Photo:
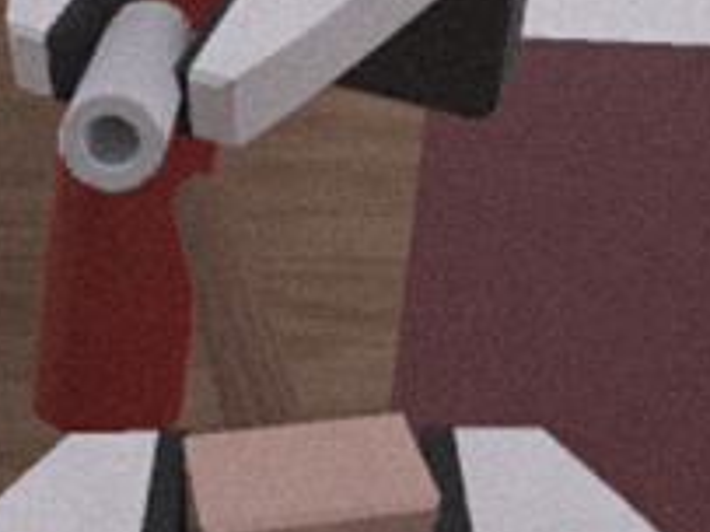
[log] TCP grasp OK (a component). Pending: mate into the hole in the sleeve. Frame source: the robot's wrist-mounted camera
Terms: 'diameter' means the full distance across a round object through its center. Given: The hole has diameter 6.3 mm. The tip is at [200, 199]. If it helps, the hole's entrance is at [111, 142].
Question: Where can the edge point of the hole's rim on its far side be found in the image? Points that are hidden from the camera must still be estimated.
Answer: [104, 167]

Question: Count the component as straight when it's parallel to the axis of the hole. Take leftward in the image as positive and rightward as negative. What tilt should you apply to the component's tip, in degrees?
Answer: -10°

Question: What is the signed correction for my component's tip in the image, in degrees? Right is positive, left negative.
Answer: 10°

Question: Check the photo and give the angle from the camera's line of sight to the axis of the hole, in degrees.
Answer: 24°

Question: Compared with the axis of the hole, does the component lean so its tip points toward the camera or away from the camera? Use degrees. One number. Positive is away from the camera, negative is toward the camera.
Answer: +5

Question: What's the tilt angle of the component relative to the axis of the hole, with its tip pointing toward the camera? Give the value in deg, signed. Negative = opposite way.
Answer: -5

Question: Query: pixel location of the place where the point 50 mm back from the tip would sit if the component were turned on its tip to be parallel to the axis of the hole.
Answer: [141, 489]

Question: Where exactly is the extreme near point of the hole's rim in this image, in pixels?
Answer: [118, 118]

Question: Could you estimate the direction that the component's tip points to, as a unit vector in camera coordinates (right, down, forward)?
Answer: [-0.20, -0.18, 0.96]

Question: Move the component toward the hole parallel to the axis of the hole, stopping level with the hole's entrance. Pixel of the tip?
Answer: [212, 145]

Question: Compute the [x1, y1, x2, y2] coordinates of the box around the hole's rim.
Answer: [84, 117, 139, 168]

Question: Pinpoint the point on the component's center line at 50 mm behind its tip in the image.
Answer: [275, 457]
